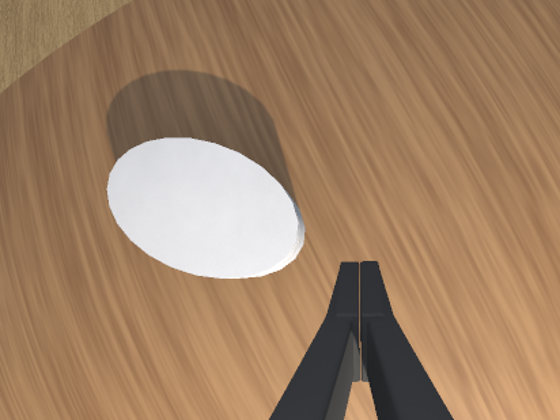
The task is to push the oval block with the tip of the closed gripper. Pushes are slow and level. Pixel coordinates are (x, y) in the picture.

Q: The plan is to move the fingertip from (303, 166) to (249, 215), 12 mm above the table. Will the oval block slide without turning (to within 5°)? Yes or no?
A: No
